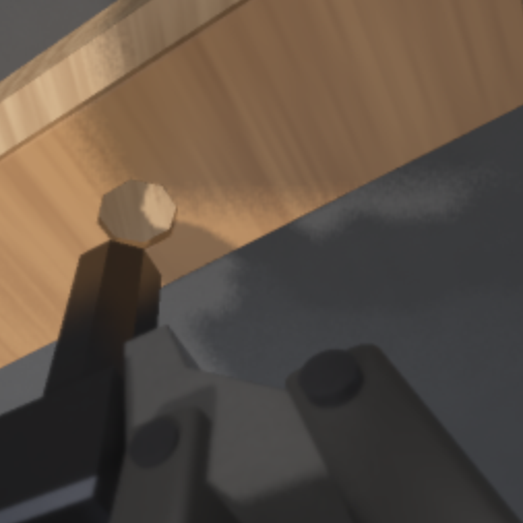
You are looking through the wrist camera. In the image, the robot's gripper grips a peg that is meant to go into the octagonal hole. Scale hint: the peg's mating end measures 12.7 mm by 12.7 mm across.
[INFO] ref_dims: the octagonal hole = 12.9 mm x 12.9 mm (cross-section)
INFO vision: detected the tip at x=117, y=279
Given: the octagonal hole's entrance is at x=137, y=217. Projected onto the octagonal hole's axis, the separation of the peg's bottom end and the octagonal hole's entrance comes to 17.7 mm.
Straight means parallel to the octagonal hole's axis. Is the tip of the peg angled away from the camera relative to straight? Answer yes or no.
yes
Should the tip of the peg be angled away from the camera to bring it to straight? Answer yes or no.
no
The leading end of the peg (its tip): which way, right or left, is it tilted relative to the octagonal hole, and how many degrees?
Right, 5°
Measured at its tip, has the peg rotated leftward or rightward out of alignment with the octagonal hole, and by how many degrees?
Rightward, 5°
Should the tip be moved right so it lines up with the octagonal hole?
Yes
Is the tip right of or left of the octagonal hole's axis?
Left
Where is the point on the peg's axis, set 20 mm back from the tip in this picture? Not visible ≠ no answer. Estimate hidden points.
x=103, y=359
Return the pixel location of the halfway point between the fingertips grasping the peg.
x=92, y=425
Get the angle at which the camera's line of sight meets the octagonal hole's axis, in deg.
31
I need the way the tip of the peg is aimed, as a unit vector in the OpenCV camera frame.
[0.08, -0.62, 0.78]
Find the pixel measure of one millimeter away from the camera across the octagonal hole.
5.1
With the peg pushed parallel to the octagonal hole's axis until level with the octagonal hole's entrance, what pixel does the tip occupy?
x=118, y=218
